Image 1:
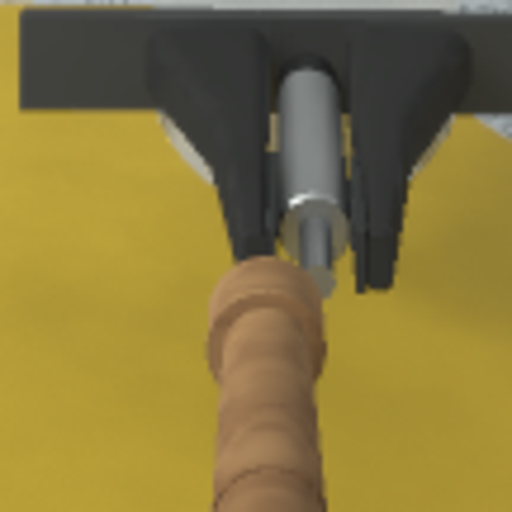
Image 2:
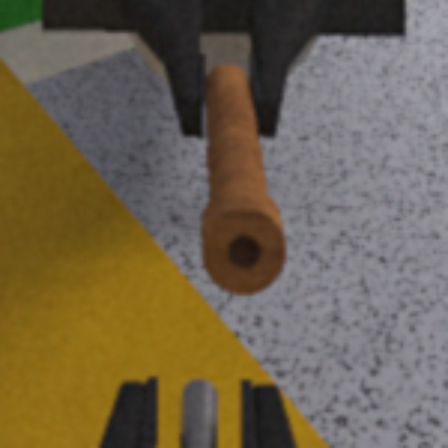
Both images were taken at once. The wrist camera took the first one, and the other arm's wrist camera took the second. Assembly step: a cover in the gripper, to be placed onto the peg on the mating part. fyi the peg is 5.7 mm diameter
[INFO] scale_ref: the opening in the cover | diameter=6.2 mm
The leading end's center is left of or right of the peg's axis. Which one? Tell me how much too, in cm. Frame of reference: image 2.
Right, 0.8 cm
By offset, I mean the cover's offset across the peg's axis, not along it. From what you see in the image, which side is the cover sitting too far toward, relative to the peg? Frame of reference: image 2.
The right
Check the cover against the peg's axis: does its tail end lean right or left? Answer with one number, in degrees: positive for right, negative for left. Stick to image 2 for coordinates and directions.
-1
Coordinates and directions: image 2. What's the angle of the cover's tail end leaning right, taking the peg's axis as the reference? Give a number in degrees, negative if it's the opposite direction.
-1
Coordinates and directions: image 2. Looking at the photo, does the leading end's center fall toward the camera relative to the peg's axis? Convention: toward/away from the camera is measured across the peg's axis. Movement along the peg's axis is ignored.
Yes
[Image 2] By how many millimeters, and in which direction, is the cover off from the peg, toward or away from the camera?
8 mm toward the camera
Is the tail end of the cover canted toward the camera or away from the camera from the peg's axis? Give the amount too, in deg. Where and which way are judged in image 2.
Away, 3 deg
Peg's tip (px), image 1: (317, 283)
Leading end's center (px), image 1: (265, 310)
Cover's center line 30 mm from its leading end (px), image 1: (268, 460)
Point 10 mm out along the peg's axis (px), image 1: (319, 317)
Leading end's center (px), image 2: (244, 252)
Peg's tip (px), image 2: (199, 396)
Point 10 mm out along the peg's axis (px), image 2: (200, 350)
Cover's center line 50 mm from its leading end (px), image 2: (231, 135)
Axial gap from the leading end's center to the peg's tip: 2.4 cm
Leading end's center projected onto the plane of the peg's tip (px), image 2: (249, 345)
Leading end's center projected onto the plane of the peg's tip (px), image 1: (267, 229)
